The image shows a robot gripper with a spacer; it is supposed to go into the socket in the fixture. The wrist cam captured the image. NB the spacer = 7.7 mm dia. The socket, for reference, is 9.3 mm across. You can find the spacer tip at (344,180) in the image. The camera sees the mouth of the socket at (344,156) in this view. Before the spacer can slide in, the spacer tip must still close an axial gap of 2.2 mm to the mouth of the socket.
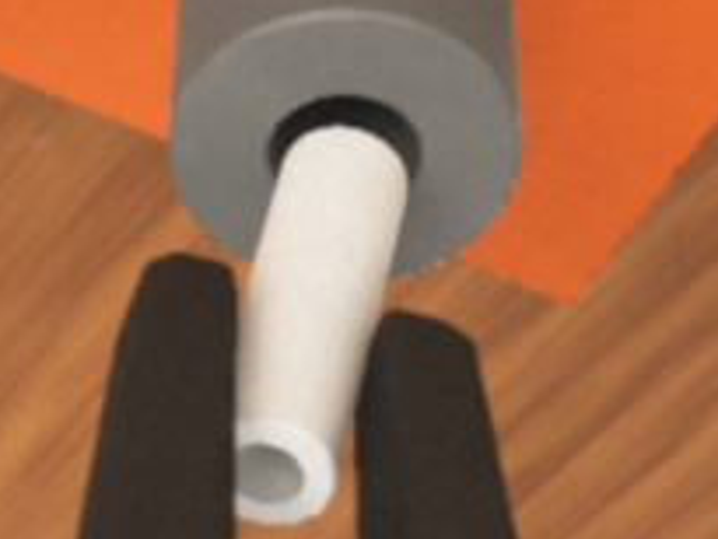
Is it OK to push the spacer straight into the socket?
No. Swing the spacer's rear end 9° right and 4° farther from the camera, pivoting on its tip. Then guide it straight in.
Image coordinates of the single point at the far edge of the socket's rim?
(344,214)
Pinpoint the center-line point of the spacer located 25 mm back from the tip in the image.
(272,447)
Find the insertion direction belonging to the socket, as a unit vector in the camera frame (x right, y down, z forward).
[0.01, -0.70, 0.71]
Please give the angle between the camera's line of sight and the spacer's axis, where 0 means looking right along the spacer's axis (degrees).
37°
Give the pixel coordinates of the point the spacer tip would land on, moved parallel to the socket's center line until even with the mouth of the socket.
(344,156)
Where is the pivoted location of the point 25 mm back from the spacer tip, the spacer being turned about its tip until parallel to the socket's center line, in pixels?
(344,474)
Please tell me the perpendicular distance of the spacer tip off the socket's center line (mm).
0.0 mm
